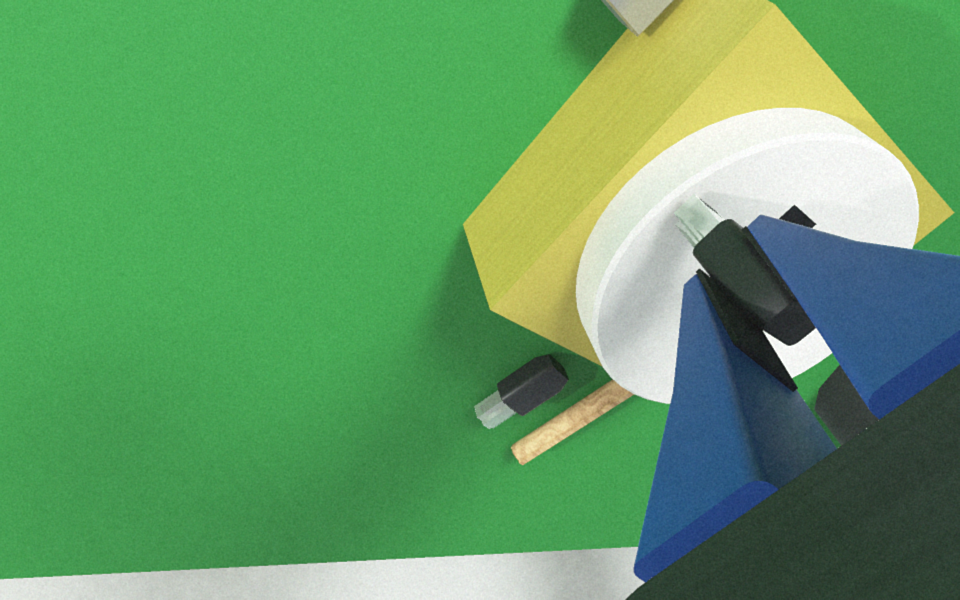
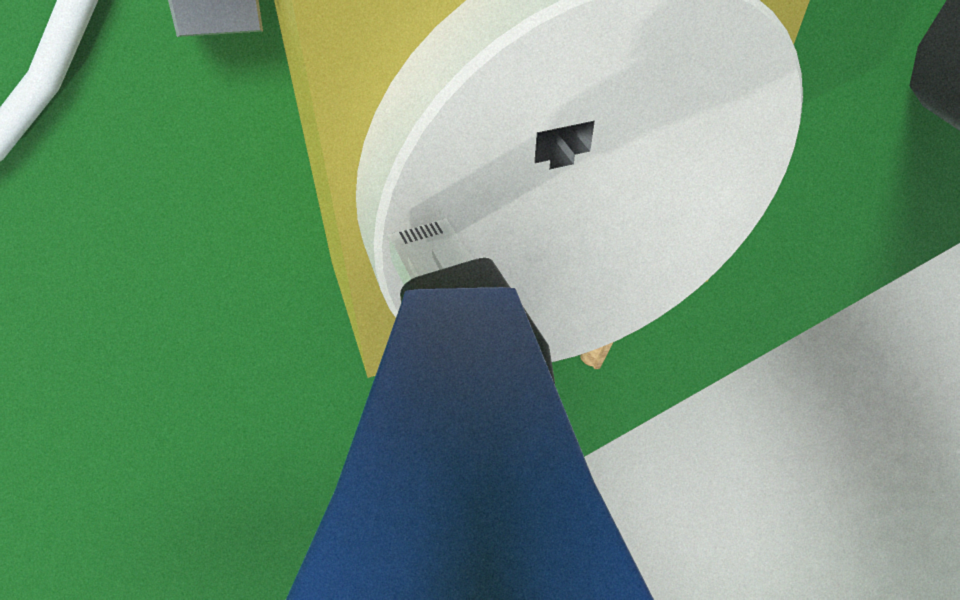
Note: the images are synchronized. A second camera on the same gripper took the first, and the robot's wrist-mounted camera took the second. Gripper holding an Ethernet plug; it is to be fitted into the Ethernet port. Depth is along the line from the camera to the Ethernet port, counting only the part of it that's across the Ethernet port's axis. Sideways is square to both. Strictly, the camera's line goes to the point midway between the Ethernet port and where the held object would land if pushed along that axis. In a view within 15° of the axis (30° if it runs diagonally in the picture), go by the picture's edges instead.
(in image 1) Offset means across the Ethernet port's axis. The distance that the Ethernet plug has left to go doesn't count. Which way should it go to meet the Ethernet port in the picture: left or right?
Right
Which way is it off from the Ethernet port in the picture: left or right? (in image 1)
Left
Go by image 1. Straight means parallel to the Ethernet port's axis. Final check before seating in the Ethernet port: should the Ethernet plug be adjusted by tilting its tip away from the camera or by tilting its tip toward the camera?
It should be adjusted by tilting its tip 3.6° away from the camera.
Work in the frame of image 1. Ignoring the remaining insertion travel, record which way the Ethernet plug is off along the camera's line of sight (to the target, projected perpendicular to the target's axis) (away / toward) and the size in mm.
Toward, 29.0 mm
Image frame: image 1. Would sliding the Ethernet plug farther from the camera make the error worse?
No
